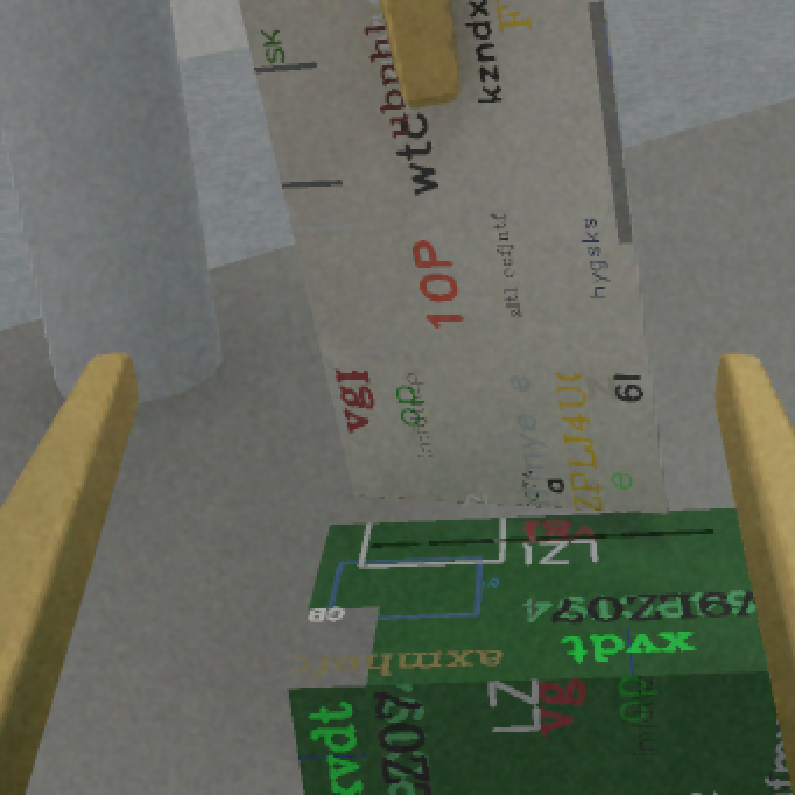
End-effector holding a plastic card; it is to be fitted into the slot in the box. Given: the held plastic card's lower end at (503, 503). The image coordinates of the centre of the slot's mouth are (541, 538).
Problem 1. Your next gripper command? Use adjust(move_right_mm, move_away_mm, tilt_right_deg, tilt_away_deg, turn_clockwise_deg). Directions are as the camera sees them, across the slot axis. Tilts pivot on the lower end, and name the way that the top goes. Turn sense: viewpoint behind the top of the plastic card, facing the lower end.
adjust(5.6, -3.3, 6, 0, -20)

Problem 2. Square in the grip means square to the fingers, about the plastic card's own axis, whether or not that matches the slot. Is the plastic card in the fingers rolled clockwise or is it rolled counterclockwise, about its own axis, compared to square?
Clockwise
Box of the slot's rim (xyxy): [377, 529, 706, 547]
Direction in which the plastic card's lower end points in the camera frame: [0.16, 0.90, 0.40]
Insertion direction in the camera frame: [0.07, 0.91, 0.41]
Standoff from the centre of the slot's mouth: 5 mm
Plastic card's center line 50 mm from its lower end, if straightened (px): (483, 202)
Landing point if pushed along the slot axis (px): (505, 530)
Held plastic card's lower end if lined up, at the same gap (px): (539, 512)
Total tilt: 6°
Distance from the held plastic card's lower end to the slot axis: 6 mm
